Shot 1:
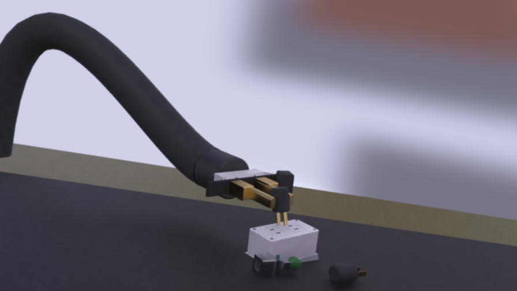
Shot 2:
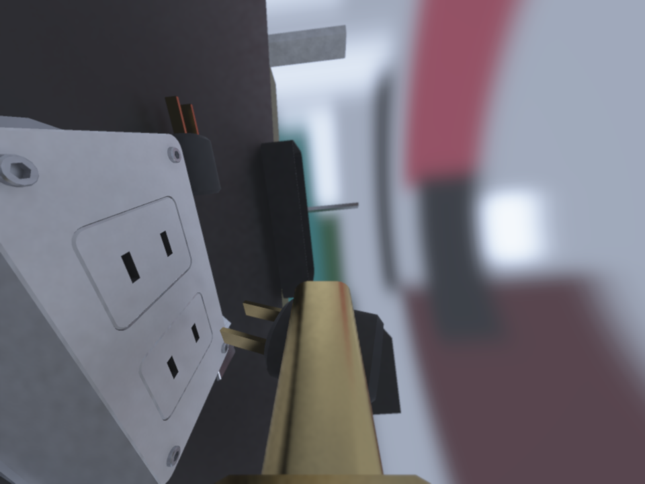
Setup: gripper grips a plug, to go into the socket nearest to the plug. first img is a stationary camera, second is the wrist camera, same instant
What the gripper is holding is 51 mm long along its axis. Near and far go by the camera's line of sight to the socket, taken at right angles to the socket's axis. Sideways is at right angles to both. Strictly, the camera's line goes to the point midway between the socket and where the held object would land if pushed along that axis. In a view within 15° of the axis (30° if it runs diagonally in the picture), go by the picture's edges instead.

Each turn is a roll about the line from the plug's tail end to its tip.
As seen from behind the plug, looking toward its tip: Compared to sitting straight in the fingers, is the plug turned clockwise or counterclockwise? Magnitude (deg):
5° counterclockwise
